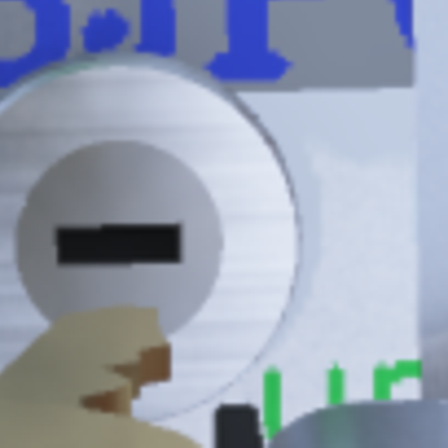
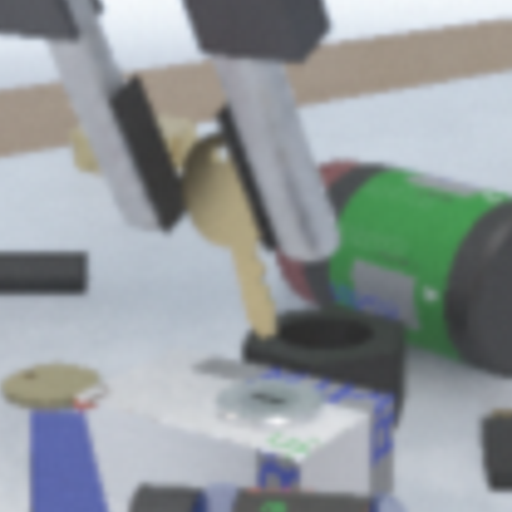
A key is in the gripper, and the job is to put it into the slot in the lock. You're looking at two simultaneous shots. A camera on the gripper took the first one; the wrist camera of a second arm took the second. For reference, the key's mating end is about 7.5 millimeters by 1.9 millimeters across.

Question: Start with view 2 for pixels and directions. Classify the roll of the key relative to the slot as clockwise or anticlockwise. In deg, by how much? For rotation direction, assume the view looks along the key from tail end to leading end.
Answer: 0°

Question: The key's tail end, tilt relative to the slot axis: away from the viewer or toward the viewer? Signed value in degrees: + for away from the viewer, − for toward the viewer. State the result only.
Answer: 17

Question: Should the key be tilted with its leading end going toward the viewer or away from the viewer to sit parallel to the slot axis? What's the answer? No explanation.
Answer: Away

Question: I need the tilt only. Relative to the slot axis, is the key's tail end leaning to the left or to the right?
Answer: Left

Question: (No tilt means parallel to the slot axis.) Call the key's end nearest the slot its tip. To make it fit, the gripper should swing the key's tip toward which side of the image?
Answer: Left
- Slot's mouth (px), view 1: [119, 244]
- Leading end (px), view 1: [139, 323]
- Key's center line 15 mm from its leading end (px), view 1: [63, 402]
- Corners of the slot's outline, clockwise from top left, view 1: [55, 226], [181, 222], [182, 262], [56, 266]
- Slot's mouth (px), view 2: [268, 399]
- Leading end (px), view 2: [268, 335]
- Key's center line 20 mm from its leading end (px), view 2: [245, 244]
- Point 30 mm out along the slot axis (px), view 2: [265, 266]
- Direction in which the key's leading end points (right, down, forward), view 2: [0.24, 0.97, -0.04]
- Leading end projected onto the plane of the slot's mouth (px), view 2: [270, 398]
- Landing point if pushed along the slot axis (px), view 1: [119, 235]
